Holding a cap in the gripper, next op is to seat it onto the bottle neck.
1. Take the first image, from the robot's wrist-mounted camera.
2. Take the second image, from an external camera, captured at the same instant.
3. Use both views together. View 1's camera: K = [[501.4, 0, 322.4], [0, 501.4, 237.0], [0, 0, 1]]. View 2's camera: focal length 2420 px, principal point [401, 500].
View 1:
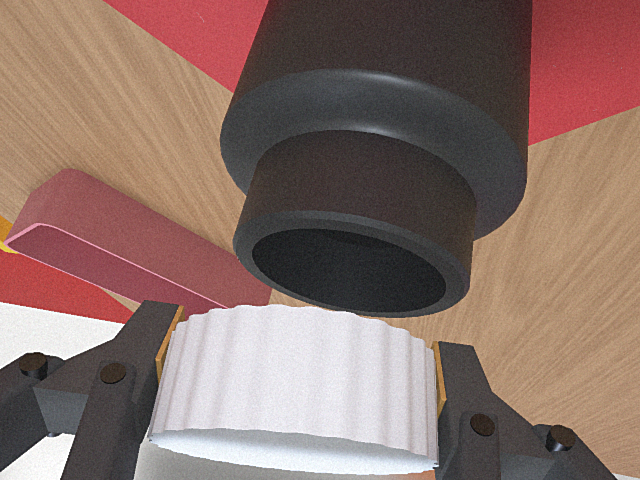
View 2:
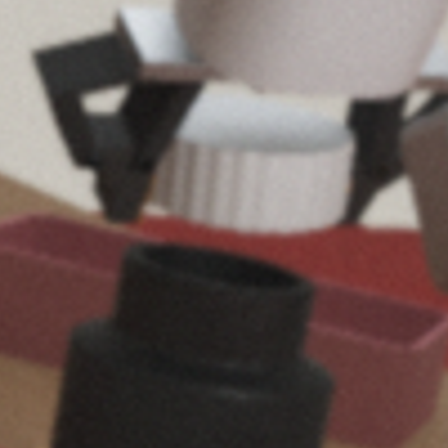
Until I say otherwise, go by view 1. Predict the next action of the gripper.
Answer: Swing the cap's tail end 7° to the left and 4° away from the viewer, pivoting on its leading end. Shift the cap 6 mm to the right and 7 mm toward the viewer. Then guide it straight on.
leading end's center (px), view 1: [303, 355]
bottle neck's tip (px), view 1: [346, 276]
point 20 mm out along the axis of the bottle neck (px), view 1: [328, 365]
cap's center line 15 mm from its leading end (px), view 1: [295, 426]
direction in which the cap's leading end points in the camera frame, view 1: [0.08, -0.86, 0.50]
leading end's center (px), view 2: [239, 198]
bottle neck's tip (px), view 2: [220, 266]
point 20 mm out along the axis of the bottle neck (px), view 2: [234, 193]
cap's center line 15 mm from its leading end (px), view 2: [245, 144]
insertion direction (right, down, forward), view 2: [-0.20, 0.94, 0.27]
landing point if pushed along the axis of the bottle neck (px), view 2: [227, 261]
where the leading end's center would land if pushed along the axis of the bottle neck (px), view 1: [319, 283]
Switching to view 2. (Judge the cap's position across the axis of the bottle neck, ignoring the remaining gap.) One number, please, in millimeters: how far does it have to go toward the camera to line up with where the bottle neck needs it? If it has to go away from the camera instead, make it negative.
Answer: +9 mm
